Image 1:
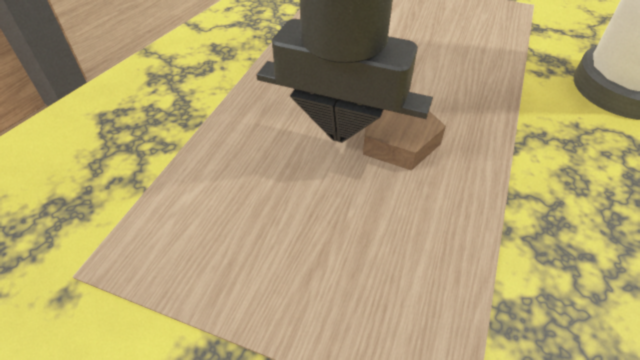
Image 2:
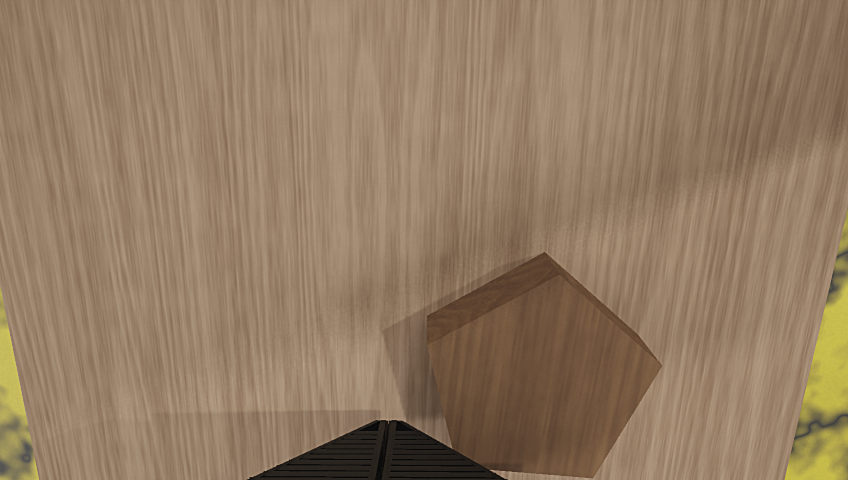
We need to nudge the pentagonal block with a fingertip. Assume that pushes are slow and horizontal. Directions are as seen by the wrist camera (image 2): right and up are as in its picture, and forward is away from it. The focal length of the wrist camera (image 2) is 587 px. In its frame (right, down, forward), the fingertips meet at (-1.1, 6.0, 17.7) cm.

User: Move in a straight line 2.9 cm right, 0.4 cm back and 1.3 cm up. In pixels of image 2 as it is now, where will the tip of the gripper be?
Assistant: (485, 397)

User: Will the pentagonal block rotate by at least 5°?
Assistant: No
